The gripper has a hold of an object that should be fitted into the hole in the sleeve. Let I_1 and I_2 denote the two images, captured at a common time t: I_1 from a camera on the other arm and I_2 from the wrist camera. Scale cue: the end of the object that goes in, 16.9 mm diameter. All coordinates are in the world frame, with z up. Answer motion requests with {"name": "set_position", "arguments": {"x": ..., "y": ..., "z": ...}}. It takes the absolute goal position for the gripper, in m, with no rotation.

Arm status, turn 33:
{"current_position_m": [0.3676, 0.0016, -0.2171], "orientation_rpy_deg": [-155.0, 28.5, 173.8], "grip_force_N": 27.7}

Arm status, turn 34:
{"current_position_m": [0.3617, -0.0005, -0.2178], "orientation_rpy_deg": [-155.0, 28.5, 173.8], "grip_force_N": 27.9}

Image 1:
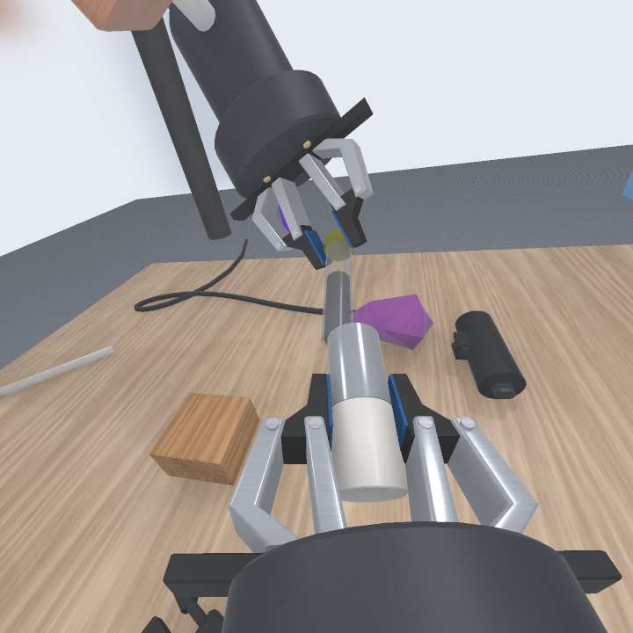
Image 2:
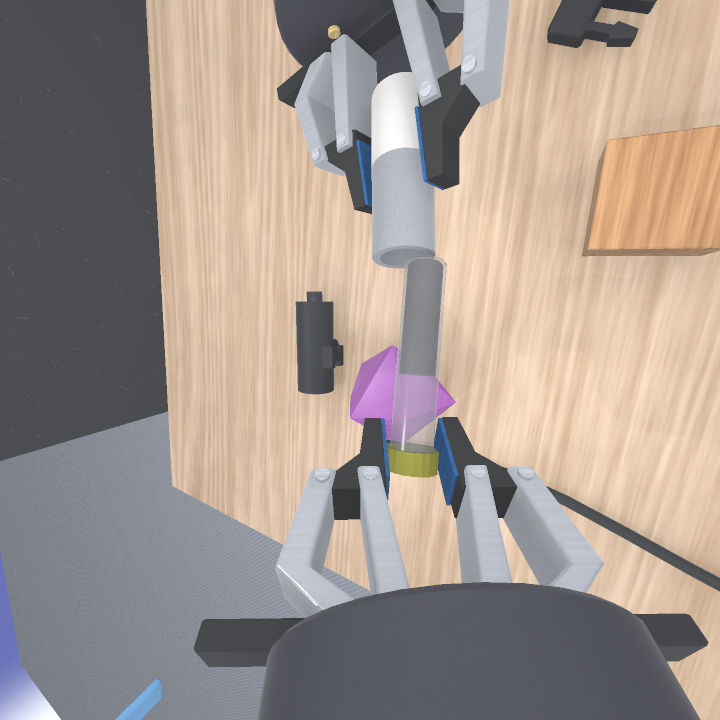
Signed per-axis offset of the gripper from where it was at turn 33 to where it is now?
[-0.0059, -0.0021, -0.0007]
